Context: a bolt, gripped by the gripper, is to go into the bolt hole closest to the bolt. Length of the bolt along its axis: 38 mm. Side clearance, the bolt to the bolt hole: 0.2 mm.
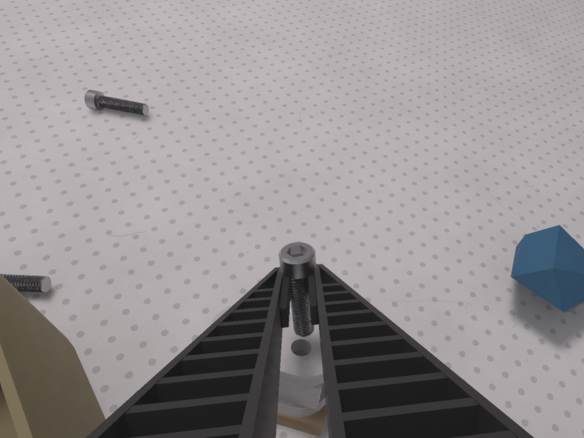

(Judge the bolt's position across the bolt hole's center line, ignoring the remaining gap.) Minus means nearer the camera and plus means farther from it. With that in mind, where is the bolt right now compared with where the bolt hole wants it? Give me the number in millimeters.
+1.3 mm
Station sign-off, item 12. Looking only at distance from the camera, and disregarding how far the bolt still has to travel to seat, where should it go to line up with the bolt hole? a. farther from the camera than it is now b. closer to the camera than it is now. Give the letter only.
b
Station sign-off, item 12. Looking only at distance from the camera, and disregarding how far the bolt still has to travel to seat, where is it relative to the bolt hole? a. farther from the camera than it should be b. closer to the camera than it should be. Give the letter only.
a
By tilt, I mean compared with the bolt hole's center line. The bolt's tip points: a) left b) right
b
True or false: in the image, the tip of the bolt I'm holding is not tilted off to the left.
True
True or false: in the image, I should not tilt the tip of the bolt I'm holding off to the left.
False
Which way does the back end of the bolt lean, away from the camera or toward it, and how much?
Away from the camera, 3 degrees.
